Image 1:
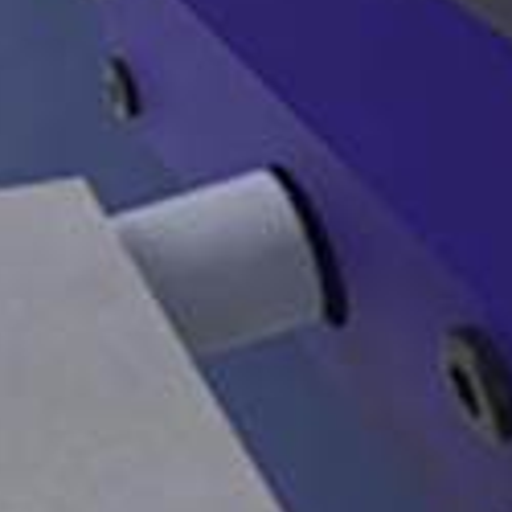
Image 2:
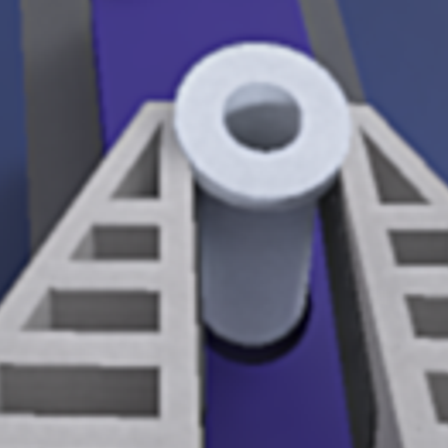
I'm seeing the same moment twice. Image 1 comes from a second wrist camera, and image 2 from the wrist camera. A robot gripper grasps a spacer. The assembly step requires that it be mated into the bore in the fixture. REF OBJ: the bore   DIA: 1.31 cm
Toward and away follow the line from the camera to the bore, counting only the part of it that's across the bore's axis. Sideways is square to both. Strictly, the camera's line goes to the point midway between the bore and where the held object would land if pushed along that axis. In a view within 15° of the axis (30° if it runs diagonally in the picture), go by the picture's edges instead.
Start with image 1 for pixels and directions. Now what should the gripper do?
Move the spacer 0.6 mm to the near side. Then push it straight in.
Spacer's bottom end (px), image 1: (287, 244)
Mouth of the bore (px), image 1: (305, 244)
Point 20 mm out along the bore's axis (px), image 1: (70, 328)
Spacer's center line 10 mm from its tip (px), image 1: (169, 282)
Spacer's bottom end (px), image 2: (248, 285)
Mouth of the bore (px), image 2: (248, 298)
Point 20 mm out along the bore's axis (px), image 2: (258, 193)
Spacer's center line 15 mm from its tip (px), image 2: (255, 201)
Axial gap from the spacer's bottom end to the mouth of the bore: 1.3 mm
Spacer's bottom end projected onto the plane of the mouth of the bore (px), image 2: (247, 291)
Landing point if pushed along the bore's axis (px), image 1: (301, 239)

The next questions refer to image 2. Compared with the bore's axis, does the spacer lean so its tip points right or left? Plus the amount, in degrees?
0°
